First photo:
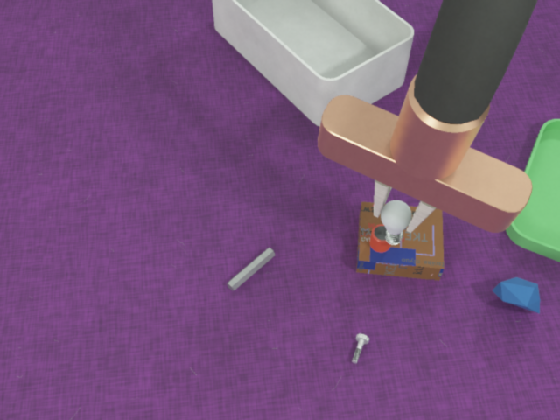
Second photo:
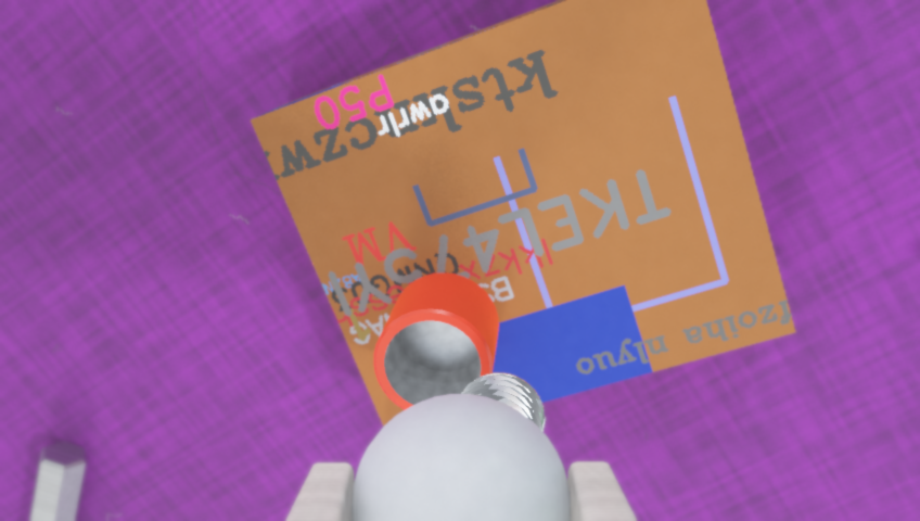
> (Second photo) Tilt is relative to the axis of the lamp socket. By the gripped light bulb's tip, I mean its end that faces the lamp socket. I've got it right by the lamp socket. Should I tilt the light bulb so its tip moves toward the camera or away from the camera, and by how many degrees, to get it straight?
Tip toward the camera, 6°
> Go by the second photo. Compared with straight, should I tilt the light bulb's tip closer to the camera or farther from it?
Closer to the camera.
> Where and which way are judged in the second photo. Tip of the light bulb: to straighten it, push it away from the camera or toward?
Toward
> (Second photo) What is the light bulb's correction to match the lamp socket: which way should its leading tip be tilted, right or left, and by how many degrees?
Left, 8 degrees
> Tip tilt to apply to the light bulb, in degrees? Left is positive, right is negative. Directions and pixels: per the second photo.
+8°
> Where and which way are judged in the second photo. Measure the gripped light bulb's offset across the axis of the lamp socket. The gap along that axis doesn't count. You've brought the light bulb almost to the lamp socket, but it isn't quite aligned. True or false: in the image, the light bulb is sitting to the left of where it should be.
False
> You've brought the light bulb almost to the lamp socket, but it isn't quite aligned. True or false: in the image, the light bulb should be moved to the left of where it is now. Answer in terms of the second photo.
True
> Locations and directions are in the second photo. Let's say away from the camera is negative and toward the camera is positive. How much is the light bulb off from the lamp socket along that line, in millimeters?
-2.7 mm
